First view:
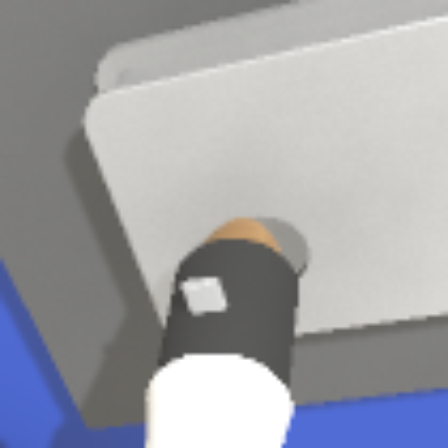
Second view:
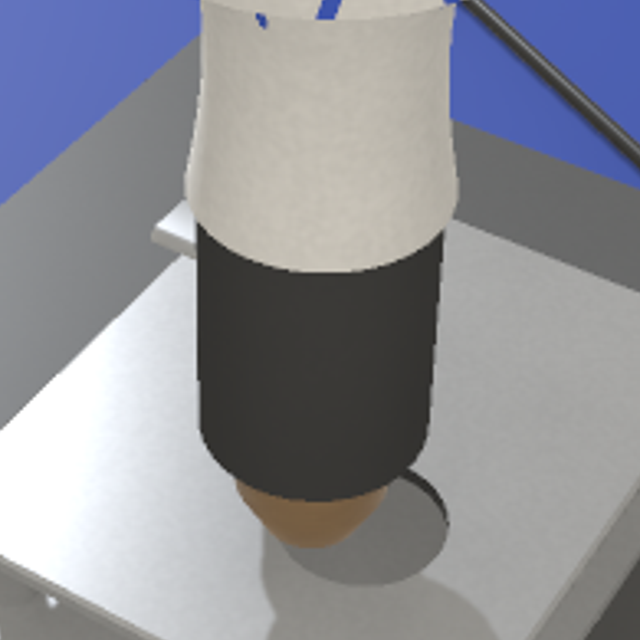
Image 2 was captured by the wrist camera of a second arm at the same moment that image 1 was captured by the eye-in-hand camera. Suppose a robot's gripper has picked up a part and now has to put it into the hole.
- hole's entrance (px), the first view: (262, 254)
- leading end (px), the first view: (243, 240)
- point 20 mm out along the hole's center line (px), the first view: (249, 346)
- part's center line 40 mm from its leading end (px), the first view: (213, 436)
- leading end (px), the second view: (310, 510)
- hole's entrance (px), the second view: (361, 519)
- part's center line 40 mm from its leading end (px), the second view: (323, 123)
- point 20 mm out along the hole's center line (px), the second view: (371, 340)
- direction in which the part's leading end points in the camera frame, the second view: [0.00, 0.78, 0.63]
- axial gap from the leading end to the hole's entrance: 0.6 mm
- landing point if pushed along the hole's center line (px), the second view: (310, 515)
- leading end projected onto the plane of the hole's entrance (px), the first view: (243, 237)
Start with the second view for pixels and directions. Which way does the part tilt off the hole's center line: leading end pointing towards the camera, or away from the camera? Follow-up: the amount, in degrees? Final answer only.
0 degrees
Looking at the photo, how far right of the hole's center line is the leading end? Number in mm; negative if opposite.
-4.2
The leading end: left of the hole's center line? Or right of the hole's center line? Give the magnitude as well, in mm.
left, 4.2 mm
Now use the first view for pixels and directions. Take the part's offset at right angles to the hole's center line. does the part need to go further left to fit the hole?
no
